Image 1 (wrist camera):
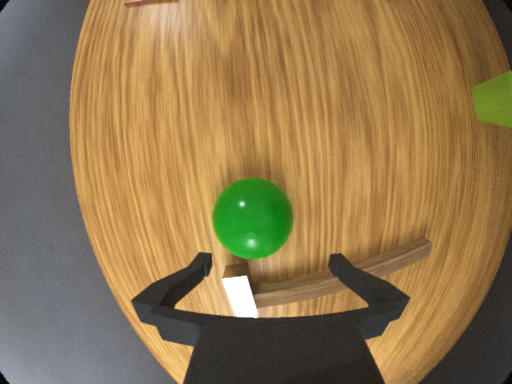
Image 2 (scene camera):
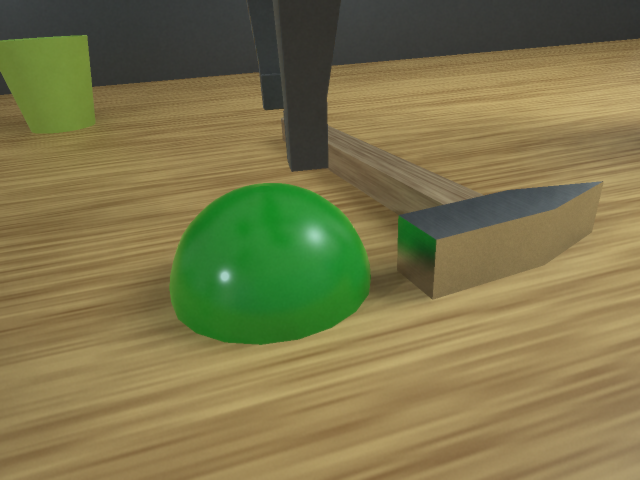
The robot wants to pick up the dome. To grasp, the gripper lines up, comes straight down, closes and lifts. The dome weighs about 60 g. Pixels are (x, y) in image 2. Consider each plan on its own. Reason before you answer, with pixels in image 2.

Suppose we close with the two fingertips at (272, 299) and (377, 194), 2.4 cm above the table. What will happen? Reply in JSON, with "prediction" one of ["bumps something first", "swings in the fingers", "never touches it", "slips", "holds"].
Way in: clear.
The fingers overlap it by 0.5 cm from their tips.
They meet a corner or a slope.
That's too steep for friction to hold.
Answer: {"prediction": "slips"}

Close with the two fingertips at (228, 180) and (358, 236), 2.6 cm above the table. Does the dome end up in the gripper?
Way in: clear.
The fingers overlap it by 1.0 cm from their tips.
They meet a corner or a slope.
That's too steep for friction to hold.
Answer: No

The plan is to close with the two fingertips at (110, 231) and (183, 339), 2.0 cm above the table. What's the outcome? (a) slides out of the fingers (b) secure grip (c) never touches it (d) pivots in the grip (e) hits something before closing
Way in: clear.
Between the pads: nothing. They close 1.0 cm to the side of it.
Answer: c

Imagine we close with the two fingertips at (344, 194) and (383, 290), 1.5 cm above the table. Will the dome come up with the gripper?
Way in: clear.
The fingers overlap it by 0.7 cm from their tips.
They only catch its edge, so the first finger pushes it aside.
Answer: No

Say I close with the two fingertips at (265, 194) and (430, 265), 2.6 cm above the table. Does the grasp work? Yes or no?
Way in: a finger hits the dome at (254, 189).
Answer: No
